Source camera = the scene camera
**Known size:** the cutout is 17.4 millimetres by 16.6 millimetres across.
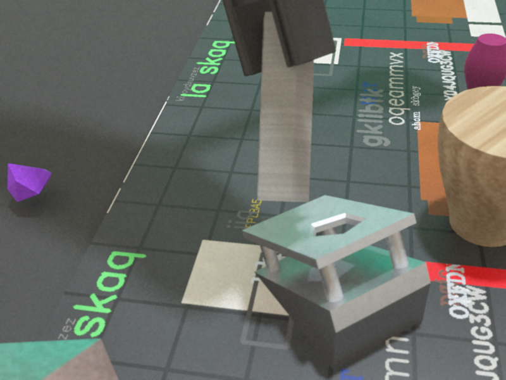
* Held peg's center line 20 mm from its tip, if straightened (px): (263, 139)
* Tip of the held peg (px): (280, 200)

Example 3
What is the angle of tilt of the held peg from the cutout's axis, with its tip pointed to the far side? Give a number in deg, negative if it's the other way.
-15

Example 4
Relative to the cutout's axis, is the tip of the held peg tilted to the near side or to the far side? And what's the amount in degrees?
Near side, 15 deg
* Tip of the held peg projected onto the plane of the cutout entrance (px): (292, 243)

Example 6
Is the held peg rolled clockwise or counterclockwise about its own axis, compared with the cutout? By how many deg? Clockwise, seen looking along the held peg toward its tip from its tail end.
Counterclockwise, 13 deg

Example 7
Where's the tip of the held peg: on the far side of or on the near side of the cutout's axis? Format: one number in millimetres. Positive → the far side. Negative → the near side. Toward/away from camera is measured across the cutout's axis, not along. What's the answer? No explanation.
-6.7

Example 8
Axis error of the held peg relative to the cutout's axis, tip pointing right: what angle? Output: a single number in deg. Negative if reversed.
-17
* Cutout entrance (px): (334, 225)
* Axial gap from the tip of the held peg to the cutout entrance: 14.5 mm
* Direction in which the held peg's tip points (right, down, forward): [-0.04, 1.00, 0.00]
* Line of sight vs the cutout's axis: 71 deg
